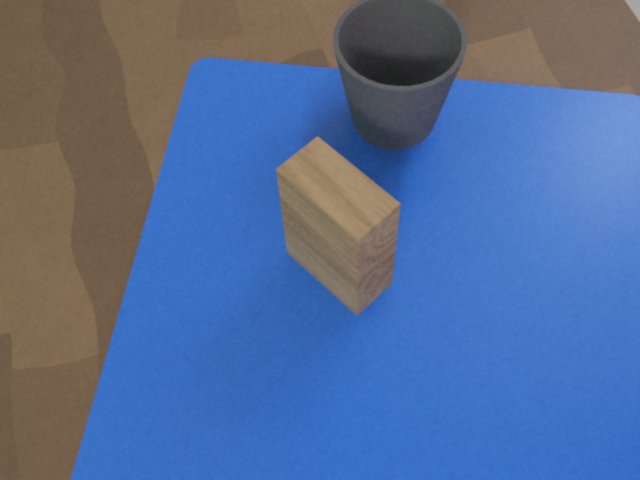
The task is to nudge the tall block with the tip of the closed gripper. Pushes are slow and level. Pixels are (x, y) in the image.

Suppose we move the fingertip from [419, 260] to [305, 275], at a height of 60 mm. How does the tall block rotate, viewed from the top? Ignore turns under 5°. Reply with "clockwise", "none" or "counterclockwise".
clockwise
